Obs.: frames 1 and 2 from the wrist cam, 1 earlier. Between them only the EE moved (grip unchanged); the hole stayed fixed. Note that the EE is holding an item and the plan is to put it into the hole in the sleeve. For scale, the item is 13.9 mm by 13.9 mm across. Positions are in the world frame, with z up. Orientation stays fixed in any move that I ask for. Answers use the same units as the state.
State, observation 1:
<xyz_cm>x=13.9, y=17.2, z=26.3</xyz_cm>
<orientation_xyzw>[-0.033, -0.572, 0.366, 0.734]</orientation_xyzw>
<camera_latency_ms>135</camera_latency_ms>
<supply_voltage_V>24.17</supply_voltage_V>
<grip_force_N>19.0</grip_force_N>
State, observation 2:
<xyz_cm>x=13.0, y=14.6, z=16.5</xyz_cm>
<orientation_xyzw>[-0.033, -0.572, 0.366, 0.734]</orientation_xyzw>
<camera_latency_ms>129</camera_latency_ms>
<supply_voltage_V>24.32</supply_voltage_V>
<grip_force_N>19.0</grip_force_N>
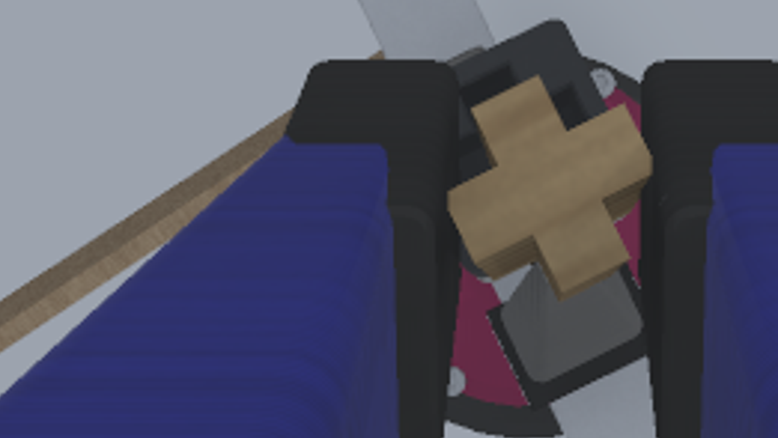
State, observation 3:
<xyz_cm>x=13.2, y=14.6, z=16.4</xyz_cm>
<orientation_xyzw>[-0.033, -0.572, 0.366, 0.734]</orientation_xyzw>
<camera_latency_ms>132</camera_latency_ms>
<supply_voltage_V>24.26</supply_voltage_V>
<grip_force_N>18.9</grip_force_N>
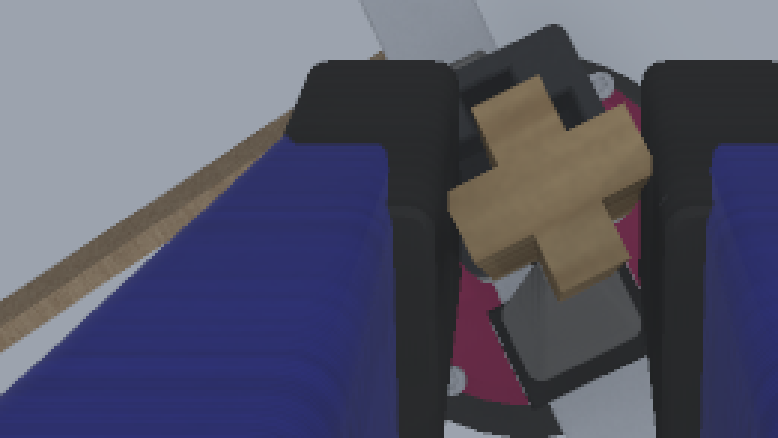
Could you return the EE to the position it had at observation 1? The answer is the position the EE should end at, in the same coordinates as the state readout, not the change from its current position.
x=13.9, y=17.2, z=26.3
